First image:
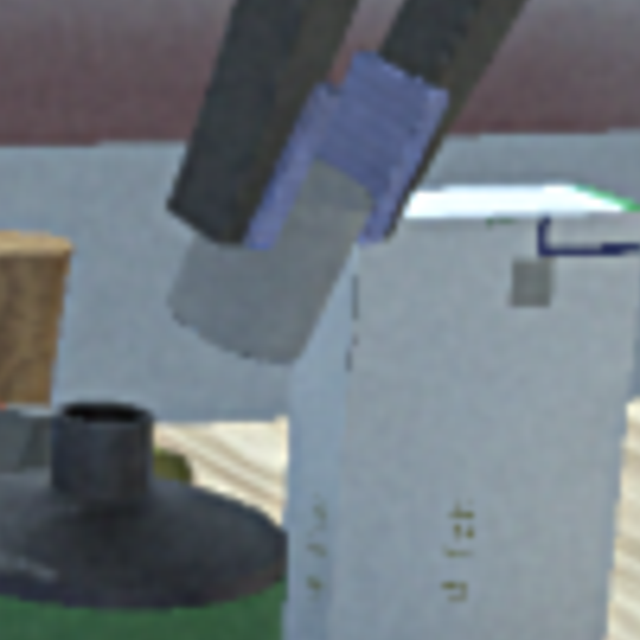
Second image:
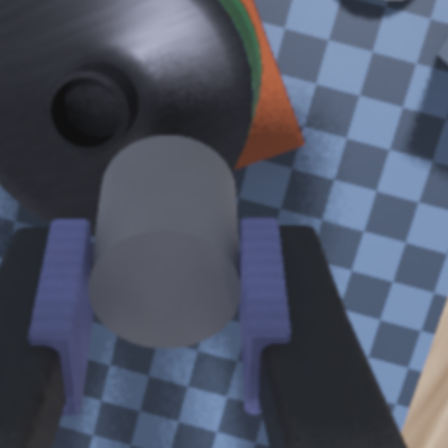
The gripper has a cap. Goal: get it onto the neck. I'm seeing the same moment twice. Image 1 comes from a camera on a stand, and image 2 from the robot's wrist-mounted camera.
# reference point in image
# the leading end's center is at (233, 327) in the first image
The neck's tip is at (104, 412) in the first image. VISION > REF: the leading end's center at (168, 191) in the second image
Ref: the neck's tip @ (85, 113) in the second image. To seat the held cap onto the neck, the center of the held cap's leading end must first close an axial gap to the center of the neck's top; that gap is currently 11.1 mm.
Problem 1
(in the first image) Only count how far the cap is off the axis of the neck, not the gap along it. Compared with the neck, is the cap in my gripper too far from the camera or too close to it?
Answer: It's too far from the camera.

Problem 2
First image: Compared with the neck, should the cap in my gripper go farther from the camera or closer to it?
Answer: It should go closer to the camera.

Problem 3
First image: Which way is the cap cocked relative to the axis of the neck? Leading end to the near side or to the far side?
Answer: Far side

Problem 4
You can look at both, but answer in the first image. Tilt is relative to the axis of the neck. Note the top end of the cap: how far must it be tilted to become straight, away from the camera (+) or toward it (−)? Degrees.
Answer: 8°

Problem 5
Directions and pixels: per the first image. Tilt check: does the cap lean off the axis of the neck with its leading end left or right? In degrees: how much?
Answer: Left, 19°
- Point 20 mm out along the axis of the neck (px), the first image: (112, 262)
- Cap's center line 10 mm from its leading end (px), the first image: (264, 260)
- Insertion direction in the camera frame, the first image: [-0.03, 0.97, 0.23]
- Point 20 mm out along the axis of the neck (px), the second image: (53, 138)
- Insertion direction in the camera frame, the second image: [0.08, -0.28, 0.96]
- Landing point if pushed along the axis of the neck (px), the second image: (178, 174)
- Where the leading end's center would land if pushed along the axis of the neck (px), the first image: (228, 409)
